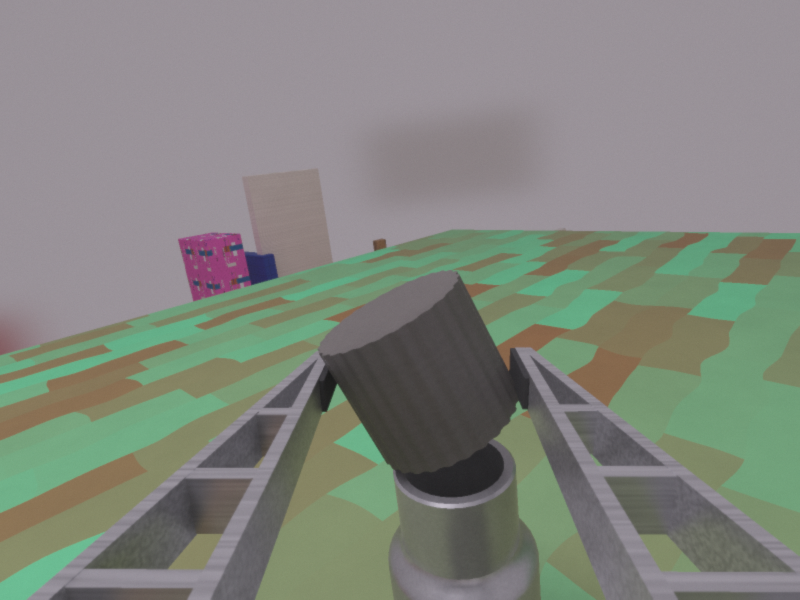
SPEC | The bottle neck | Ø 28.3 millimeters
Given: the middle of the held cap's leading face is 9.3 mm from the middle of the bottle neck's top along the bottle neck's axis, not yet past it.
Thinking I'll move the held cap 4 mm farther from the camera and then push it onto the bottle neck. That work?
Not yet. That move goes the wrong way. Tilt the held cap's rear end 21 degrees right, pivoting on its lower end. Move the held cap 4 mm closer to the camera. Then guide it straight on.
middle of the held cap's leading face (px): (448, 418)
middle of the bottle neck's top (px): (453, 463)
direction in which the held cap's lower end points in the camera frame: [0.47, 0.85, 0.23]
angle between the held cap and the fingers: 90 degrees
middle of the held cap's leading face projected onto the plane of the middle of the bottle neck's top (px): (452, 453)
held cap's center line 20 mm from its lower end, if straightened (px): (440, 339)
